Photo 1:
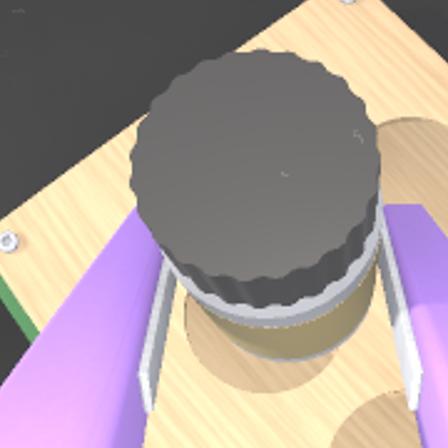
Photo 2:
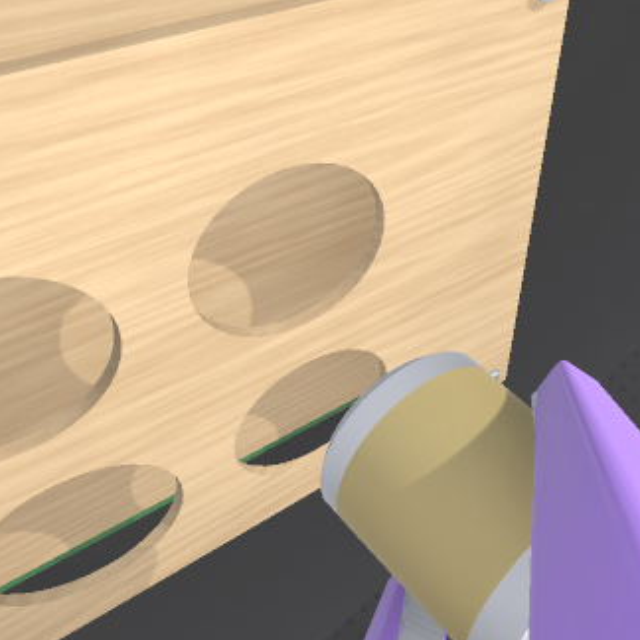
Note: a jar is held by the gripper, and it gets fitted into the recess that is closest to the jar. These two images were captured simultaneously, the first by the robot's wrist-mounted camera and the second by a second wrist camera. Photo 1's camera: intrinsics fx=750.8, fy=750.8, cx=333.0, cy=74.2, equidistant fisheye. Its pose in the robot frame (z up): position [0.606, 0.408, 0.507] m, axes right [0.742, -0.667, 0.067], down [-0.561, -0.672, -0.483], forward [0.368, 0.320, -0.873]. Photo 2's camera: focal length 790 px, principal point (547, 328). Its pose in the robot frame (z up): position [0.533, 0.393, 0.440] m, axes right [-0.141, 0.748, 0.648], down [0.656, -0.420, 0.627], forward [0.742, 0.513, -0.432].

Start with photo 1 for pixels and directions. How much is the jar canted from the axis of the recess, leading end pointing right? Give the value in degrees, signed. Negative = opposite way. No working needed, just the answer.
5.2

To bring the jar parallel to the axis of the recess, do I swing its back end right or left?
Right

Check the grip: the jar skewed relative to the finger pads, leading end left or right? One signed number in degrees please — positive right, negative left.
5.0

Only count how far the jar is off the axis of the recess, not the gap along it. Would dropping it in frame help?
No

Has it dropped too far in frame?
Yes

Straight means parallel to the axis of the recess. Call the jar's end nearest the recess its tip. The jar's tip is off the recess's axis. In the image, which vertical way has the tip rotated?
Down

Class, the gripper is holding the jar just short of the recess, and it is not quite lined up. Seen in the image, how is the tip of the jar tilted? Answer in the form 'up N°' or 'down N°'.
down 1.6°

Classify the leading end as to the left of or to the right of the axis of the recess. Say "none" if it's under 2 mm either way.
Right

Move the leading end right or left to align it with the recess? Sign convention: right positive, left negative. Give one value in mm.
-4.7
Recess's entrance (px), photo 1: (264, 313)
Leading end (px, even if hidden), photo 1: (289, 281)
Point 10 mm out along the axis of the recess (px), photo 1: (263, 304)
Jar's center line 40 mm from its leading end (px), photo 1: (262, 190)
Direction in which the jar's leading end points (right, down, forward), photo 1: [0.02, 0.51, 0.86]
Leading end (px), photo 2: (395, 423)
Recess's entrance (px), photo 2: (293, 254)
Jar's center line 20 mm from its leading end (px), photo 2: (494, 518)
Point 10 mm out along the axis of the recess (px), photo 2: (327, 293)
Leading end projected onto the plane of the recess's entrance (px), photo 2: (273, 277)
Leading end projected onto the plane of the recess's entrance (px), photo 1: (287, 318)
